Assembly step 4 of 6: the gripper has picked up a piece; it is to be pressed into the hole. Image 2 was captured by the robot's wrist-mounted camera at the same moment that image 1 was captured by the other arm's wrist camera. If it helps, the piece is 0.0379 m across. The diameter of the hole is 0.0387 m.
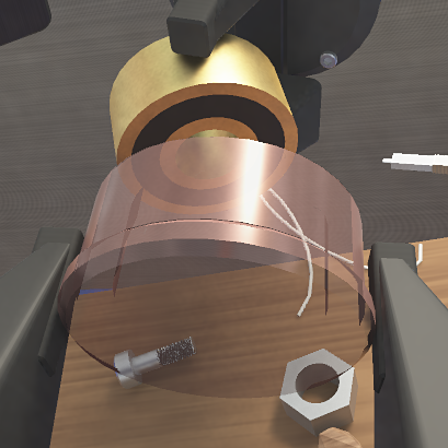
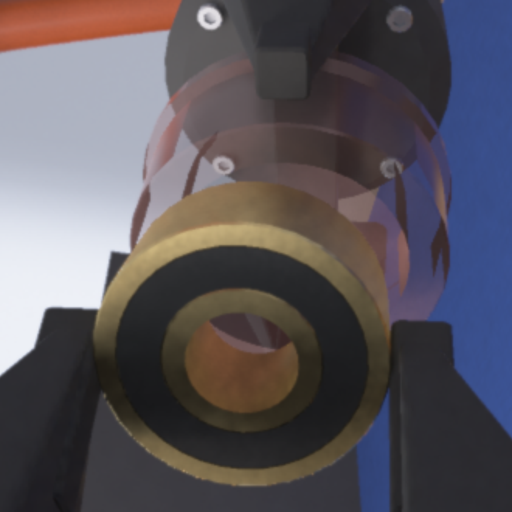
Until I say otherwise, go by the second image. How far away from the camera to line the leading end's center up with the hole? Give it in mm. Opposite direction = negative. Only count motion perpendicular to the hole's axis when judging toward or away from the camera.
4.8
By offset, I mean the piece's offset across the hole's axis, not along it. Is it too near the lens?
Yes
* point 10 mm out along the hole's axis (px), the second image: (284, 306)
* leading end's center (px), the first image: (210, 155)
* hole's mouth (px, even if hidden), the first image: (229, 230)
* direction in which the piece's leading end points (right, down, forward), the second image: [0.03, -0.41, 0.91]
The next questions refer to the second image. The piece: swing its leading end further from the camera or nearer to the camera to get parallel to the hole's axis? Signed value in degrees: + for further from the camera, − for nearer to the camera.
-16
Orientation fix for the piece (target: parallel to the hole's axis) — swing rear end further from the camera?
yes
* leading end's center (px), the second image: (256, 308)
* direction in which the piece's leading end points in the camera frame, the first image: [0.24, 0.78, -0.58]
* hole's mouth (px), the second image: (289, 265)
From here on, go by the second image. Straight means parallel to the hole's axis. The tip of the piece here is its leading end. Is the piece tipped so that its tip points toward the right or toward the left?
Its tip points toward the right.
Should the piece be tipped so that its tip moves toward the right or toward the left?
Its tip should move toward the left.
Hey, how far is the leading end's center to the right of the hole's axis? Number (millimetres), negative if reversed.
-4.2
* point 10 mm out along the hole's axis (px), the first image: (233, 191)
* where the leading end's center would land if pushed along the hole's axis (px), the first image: (200, 218)
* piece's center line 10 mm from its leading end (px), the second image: (247, 340)
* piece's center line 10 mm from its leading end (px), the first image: (201, 123)
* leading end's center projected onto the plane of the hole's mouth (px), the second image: (266, 238)
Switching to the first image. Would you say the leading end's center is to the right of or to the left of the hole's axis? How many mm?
5.8 mm left
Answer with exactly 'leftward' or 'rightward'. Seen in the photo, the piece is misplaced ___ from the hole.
leftward
